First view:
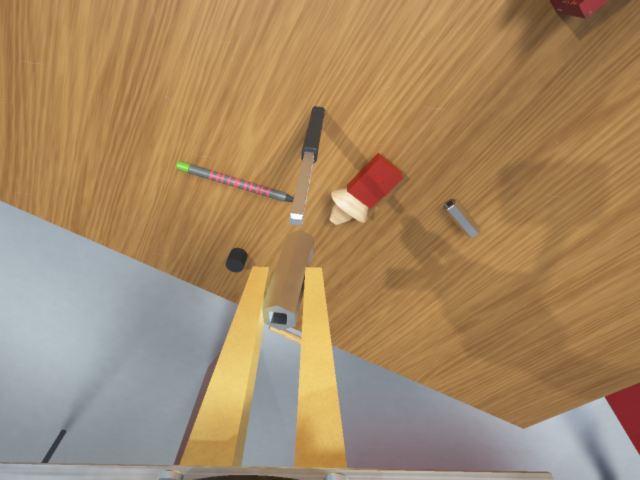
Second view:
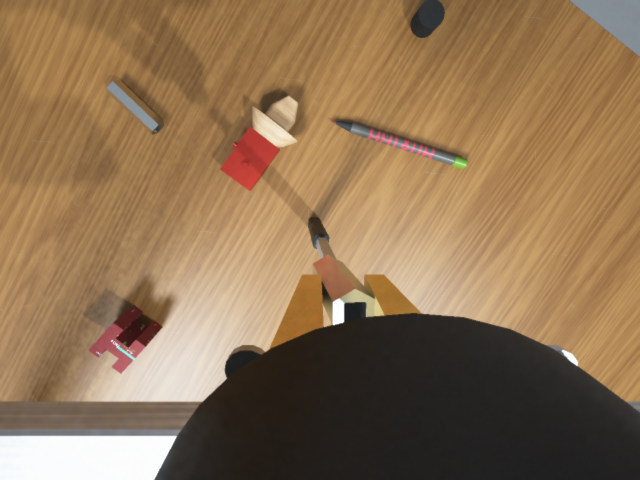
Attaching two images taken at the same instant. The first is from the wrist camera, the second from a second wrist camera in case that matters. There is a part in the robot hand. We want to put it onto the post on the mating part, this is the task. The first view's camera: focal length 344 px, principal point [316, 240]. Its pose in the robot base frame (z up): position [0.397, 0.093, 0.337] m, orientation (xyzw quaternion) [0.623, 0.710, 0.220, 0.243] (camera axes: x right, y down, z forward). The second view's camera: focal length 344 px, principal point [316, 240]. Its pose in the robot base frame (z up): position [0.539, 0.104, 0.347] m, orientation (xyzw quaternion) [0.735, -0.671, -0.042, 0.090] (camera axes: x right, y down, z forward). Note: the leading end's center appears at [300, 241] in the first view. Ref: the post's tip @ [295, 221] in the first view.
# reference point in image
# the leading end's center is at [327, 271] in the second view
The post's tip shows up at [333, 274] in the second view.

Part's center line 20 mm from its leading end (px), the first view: [292, 270]
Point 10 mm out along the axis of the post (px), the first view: [293, 233]
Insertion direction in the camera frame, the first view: [0.07, -0.62, 0.78]
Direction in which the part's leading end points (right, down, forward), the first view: [0.15, -0.62, 0.77]
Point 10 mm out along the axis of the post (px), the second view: [336, 281]
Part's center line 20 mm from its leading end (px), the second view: [337, 285]
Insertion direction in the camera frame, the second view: [-0.06, -0.19, 0.98]
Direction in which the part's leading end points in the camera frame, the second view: [-0.14, -0.17, 0.98]
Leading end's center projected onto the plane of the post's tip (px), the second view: [325, 265]
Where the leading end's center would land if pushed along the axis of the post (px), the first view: [303, 228]
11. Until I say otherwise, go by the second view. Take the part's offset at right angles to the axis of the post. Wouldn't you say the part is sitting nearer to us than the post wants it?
Yes
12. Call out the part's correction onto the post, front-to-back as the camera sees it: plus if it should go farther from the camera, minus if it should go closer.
+5.3 mm
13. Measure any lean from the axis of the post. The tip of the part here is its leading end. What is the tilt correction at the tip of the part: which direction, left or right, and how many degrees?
Right, 5°
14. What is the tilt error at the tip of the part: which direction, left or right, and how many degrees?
Left, 5°
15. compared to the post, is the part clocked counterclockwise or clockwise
counterclockwise
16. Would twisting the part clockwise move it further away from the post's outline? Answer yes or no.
No
